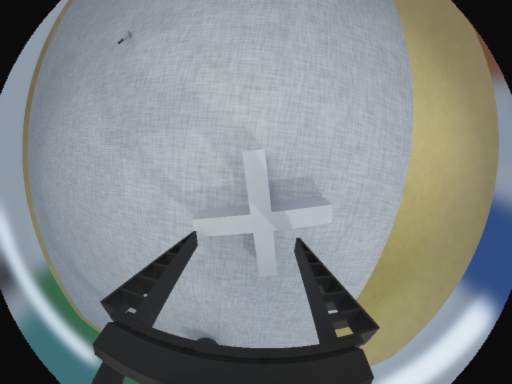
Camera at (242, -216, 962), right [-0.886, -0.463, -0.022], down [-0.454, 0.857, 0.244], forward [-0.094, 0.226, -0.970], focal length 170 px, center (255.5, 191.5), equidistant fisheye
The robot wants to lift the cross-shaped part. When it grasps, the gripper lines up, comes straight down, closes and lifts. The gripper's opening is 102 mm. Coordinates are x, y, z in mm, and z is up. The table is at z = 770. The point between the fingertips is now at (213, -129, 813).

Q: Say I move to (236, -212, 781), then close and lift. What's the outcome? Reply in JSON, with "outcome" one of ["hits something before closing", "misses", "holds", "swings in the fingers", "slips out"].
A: {"outcome": "holds"}
